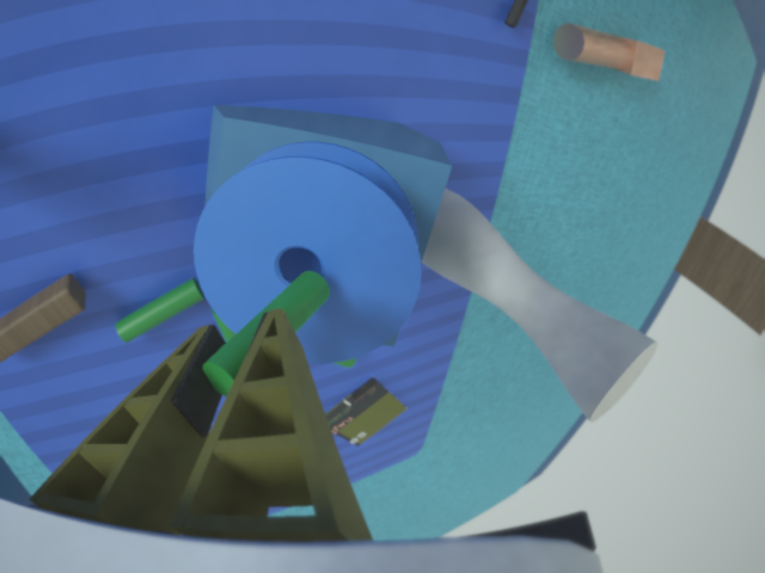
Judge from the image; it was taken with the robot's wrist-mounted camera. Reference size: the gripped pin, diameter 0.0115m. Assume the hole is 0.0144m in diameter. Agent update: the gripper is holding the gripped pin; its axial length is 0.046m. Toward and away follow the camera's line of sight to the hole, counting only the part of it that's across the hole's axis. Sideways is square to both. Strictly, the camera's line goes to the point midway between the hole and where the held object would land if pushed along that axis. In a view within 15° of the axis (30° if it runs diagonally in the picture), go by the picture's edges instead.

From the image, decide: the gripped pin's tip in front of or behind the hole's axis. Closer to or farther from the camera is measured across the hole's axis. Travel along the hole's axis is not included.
Behind
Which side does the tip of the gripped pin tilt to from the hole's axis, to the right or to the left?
Right
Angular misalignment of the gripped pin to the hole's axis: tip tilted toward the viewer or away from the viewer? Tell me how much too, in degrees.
10 degrees toward
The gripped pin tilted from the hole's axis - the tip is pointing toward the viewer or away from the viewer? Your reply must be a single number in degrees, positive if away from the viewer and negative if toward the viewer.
-10
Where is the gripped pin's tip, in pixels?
x=314, y=287
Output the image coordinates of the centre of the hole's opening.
x=299, y=268
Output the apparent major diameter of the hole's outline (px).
45
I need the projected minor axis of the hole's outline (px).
38
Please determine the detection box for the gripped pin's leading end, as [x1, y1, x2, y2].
[298, 271, 329, 302]
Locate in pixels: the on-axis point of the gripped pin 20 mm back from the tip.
x=278, y=321
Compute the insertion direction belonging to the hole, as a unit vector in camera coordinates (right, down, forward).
[0.03, -0.51, 0.86]
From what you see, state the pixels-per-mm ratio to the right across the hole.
3.1
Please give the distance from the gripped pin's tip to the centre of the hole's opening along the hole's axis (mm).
3.5
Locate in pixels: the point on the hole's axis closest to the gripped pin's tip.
x=296, y=274
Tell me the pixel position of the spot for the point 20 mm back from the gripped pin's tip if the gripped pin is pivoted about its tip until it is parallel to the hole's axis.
x=301, y=324
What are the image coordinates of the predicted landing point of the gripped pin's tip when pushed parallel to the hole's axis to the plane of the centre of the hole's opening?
x=316, y=281
